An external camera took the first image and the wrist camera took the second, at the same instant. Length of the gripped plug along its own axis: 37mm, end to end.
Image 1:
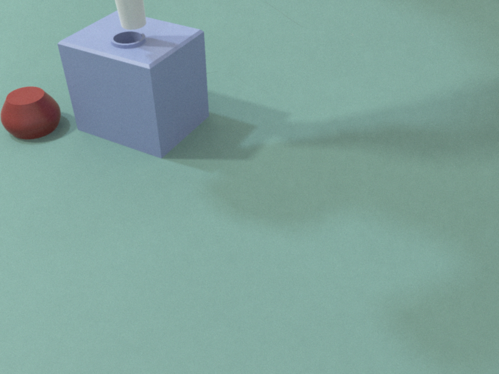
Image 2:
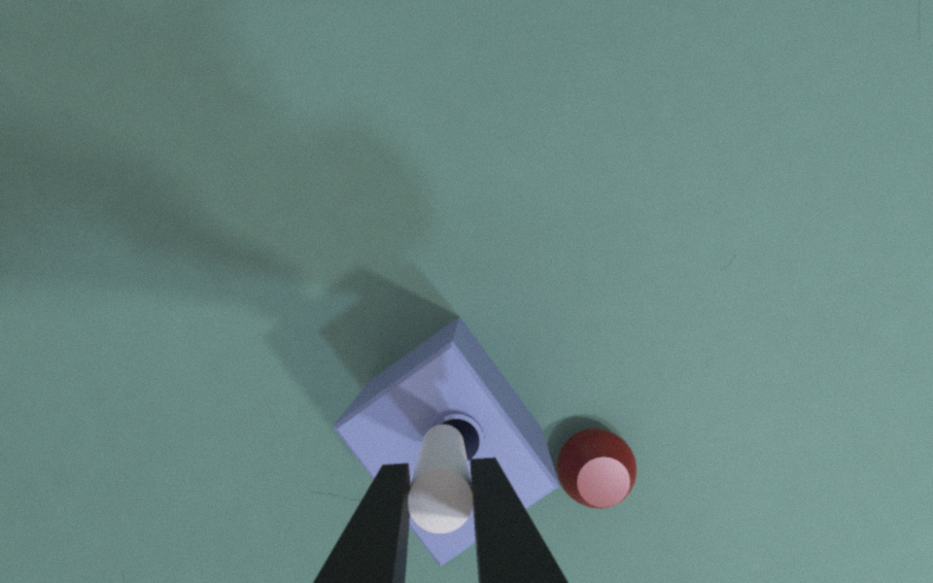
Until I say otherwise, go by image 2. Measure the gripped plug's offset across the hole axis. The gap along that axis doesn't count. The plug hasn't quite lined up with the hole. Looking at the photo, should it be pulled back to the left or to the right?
It should be pulled back to the right.

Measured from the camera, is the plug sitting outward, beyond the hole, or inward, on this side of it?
Inward

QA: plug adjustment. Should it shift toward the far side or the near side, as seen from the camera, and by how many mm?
Far side, 1.1 mm

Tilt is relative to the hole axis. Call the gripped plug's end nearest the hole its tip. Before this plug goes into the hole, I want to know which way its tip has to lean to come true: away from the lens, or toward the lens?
Toward the lens

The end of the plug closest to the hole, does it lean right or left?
It leans left.

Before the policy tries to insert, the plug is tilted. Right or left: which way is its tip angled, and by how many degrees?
Left, 3 degrees

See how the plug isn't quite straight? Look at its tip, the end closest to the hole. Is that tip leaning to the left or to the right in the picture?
Left
